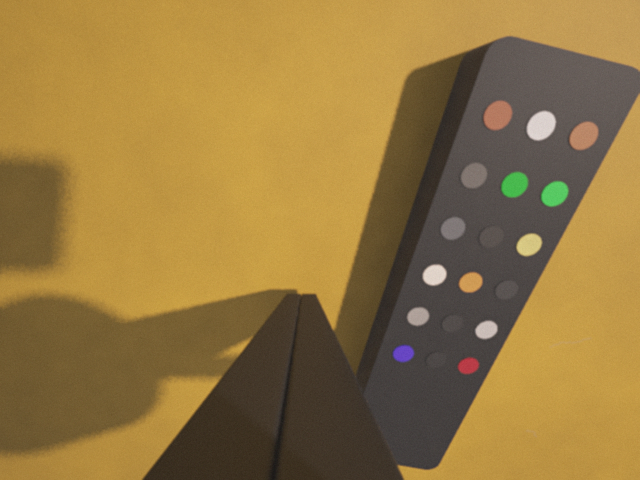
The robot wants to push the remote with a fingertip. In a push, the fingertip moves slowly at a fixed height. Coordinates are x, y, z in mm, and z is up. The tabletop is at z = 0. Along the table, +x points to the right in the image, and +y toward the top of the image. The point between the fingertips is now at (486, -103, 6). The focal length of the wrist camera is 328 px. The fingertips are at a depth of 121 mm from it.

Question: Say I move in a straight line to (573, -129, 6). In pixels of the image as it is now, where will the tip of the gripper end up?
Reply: (524, 365)

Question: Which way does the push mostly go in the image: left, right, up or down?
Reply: right

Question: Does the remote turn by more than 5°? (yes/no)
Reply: yes
